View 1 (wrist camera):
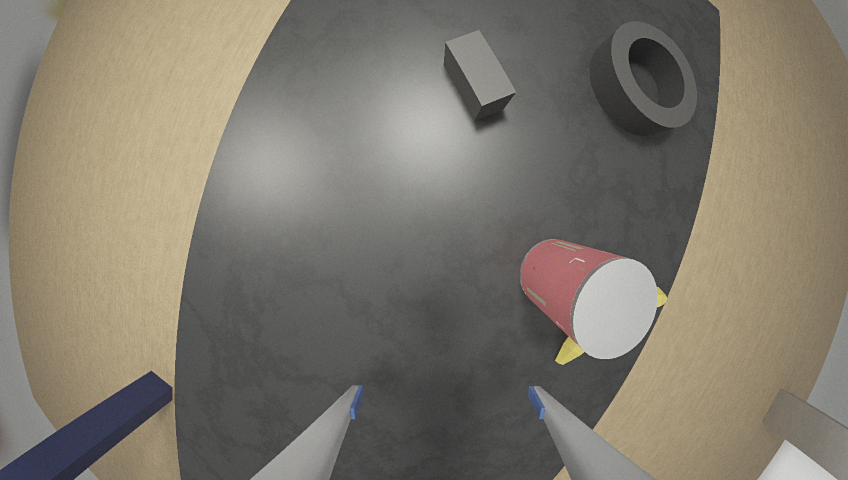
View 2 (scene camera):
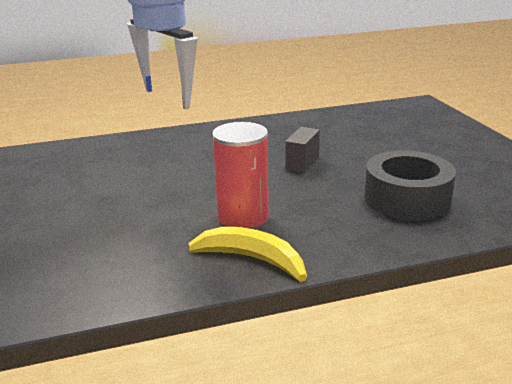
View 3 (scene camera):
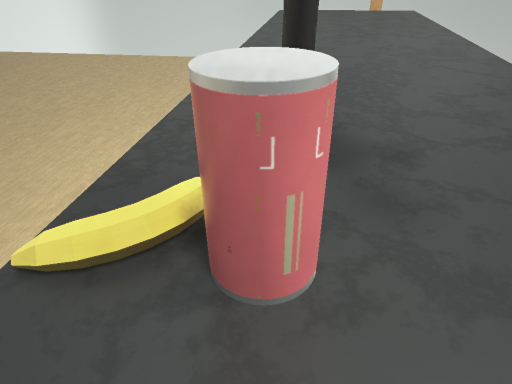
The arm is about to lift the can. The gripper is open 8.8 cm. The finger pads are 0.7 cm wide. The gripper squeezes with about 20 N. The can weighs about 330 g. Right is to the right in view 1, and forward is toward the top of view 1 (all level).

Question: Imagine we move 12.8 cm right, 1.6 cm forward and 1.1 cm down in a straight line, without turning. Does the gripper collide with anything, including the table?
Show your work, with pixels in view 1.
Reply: Path of the gripper's tip: [447, 393] to [647, 341]
Height above the table: 14.4 cm to 13.3 cm
Nothing is in the way.
Answer: No.
